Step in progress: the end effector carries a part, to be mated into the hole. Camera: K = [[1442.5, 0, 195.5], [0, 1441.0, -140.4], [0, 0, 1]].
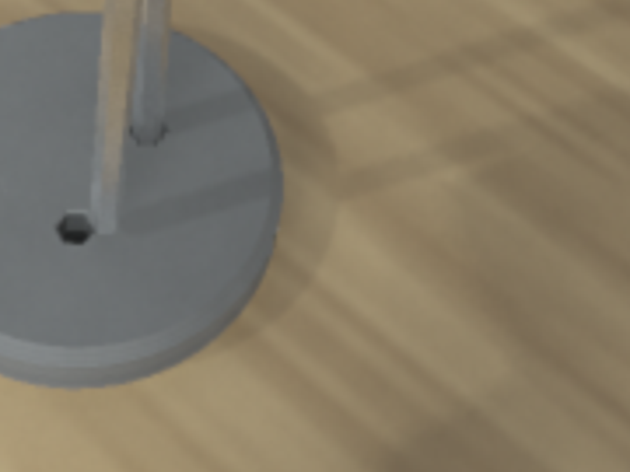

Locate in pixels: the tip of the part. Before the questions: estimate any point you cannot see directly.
(104, 222)

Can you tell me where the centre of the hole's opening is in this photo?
(75, 227)

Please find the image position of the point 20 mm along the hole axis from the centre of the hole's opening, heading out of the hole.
(74, 126)

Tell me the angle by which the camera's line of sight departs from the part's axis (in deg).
28

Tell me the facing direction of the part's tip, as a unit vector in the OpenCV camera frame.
[-0.09, 0.67, 0.74]

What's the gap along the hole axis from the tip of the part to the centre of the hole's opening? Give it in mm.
2 mm

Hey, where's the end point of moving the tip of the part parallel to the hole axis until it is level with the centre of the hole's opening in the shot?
(104, 232)

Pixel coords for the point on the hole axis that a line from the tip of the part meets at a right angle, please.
(75, 216)

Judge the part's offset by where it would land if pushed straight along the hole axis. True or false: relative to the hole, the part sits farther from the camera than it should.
False

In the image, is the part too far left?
No

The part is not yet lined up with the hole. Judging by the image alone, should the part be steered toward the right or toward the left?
Toward the left

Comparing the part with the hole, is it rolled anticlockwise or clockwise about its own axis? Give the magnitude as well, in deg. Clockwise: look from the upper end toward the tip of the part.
Hard to tell from this view: somewhere between 16 degrees clockwise and 14 degrees anticlockwise. A closer look or another angle would help.
